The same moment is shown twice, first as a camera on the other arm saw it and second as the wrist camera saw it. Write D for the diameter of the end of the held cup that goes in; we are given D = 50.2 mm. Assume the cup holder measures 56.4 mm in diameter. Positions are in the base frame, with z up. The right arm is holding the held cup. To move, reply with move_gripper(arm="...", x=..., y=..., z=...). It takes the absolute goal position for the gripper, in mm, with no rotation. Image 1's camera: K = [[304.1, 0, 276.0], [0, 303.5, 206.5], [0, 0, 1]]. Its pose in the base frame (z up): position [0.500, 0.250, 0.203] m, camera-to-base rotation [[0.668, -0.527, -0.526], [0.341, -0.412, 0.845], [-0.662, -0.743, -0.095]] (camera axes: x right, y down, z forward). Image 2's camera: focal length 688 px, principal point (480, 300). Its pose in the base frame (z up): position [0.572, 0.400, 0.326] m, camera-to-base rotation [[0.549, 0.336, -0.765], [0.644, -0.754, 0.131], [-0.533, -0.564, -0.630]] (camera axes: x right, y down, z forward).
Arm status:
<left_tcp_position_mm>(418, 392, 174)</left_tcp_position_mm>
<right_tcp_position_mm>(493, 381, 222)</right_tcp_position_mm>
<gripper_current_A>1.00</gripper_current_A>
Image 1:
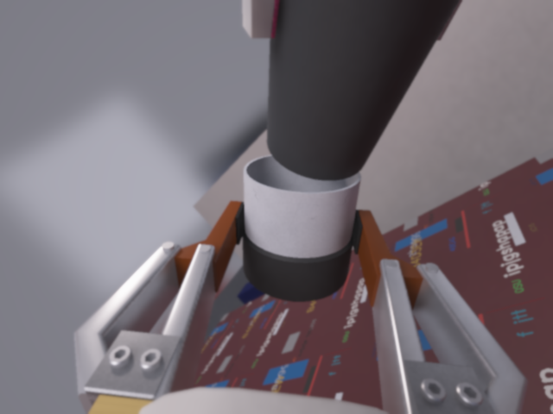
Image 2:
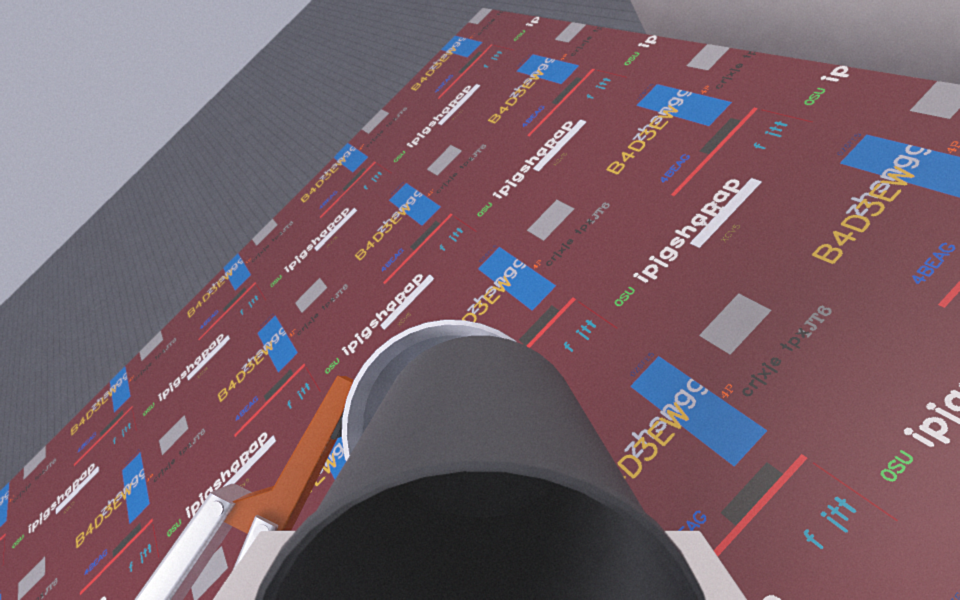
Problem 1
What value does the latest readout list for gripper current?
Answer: 1.00 A
